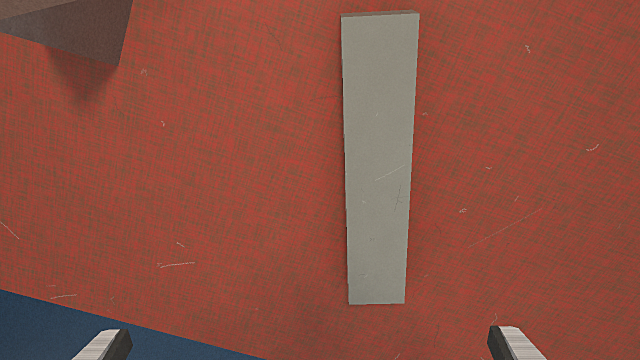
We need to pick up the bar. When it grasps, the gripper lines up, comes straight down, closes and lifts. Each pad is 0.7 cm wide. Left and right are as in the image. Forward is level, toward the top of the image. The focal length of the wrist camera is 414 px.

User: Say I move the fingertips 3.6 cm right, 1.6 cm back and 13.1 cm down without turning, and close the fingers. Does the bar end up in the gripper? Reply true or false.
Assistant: true

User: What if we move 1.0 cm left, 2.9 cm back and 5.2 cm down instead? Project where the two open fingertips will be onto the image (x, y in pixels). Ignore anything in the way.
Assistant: (173, 290) and (414, 287)
